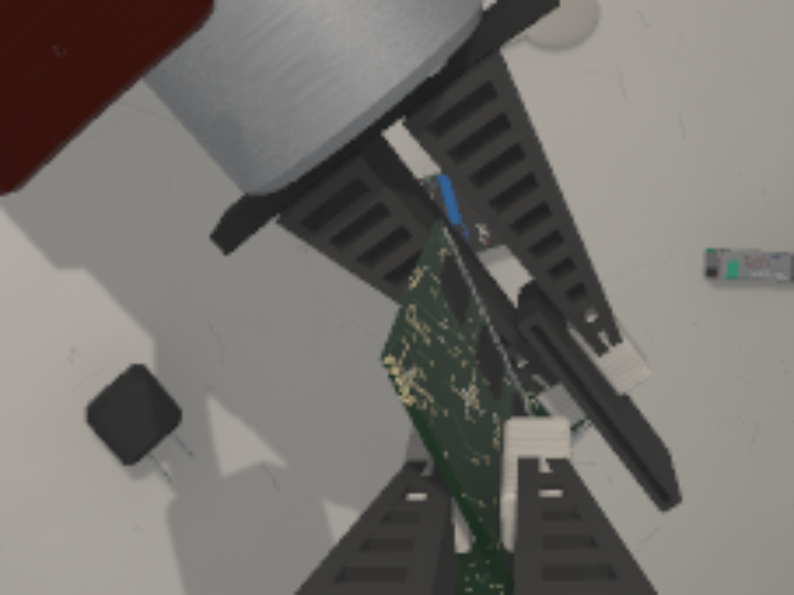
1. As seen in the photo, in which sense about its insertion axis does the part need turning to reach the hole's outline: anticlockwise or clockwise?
anticlockwise
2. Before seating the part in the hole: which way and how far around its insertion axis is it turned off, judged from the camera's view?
clockwise 13°
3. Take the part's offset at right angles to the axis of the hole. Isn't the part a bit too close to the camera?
Yes
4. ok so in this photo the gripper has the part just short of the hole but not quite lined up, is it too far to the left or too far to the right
too far to the left
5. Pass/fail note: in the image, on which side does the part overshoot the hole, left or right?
Left
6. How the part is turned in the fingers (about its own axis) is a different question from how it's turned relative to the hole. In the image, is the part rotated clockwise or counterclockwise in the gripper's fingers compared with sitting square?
counterclockwise
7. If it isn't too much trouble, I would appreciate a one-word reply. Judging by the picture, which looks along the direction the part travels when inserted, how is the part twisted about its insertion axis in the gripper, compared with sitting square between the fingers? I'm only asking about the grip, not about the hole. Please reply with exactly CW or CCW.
CCW
